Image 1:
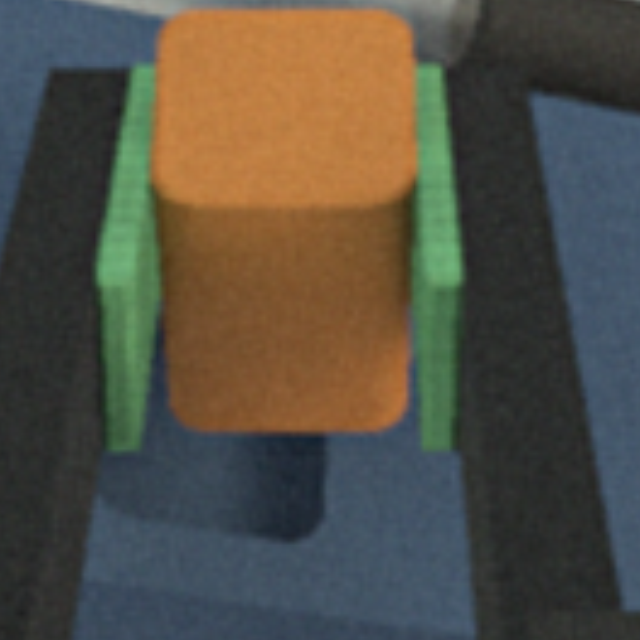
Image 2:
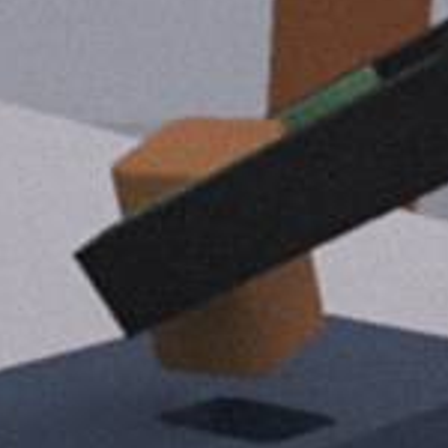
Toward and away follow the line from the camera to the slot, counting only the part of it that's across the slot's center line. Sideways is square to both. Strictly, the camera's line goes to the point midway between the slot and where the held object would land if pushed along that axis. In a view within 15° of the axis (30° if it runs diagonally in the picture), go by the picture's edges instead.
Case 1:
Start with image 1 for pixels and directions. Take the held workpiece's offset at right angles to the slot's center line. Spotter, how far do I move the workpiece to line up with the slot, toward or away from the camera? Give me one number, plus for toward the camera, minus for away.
+4 mm

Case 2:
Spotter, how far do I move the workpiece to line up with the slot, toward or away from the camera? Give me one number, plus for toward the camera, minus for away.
+4 mm

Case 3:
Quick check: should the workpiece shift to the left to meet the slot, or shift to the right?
It should shift to the left.

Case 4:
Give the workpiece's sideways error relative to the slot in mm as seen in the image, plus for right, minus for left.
+1 mm

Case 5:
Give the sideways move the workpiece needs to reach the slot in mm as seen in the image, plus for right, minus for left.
-1 mm

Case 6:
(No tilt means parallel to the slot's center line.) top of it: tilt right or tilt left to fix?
right
